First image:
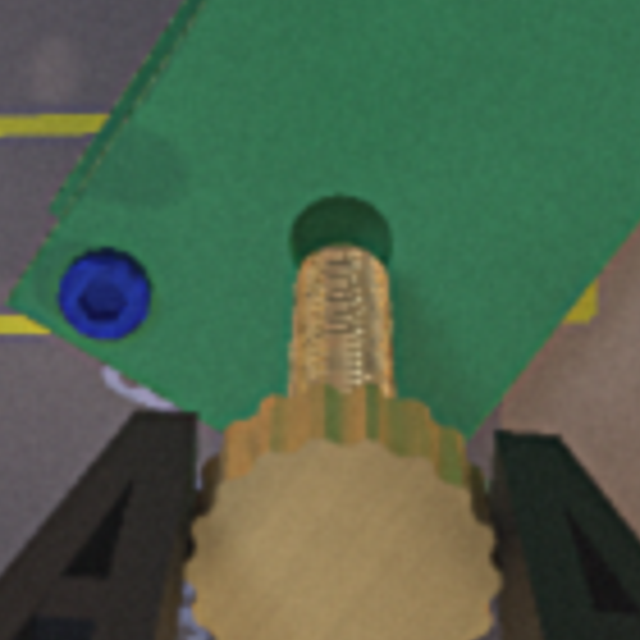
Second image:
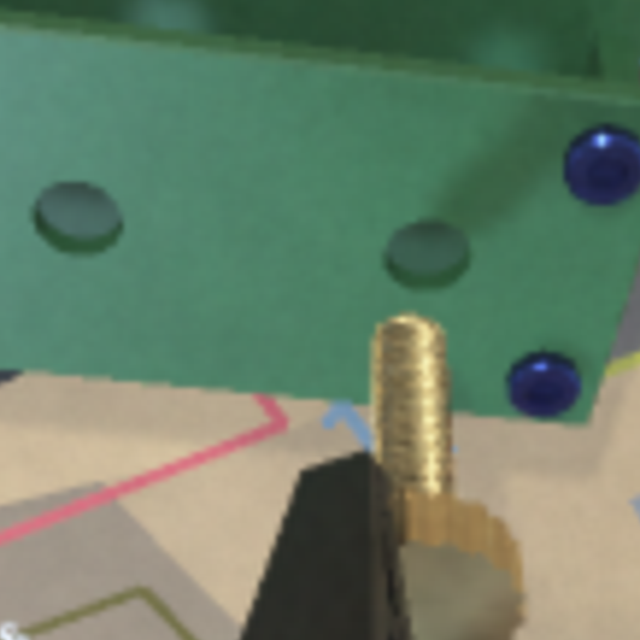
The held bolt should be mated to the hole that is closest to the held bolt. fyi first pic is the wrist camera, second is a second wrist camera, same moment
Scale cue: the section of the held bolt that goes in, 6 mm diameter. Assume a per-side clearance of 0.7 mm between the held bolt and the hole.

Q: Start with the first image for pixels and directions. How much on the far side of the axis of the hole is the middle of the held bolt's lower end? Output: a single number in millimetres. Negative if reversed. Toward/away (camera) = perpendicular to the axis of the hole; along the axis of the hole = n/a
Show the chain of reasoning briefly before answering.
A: The first image: leading end at (341, 284), hole at (340, 243)
The second image: leading end at (409, 341), hole at (427, 256)
Let g be the gap along the axis, d the offset away from the first image's camera, and s the offset to the right in the first image
s ≈ 0.1 mm
In the first image it looks 2.6 mm out along the axis: 0.43 g + 0.9 d = 2.6
In the second image it looks 6.6 mm out along the axis: 0.6 g - 0.3 d - 0.75 s = 6.6
Solving: g = 10.1 mm, d = -2.0 mm
Answer: -2.0

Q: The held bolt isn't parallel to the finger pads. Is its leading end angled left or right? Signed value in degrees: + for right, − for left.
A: 0

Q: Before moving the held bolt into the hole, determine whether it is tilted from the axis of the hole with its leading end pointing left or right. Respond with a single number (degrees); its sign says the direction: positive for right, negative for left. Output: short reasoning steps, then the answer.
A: Leading end at (341, 284)
20 mm back along its center line: (341, 465)
If it were straight, that would be at (341, 465)
The difference has a component of 0.0 px right
At about 19.57 px/mm, that's 0.0 / 19.57 = 0.0 mm
Its back end leans asin(0.0 / 20) = 0° that way
Answer: 0
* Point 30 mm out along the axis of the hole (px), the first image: (340, 496)
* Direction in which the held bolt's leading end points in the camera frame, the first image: [0.04, -0.26, 0.96]
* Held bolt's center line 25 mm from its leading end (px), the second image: (417, 572)
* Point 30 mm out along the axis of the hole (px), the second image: (441, 511)
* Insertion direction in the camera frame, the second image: [0.00, -0.71, 0.70]
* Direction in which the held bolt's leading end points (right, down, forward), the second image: [0.00, -0.71, 0.70]
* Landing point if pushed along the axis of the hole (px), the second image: (406, 264)
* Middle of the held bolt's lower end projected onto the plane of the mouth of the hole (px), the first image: (341, 218)
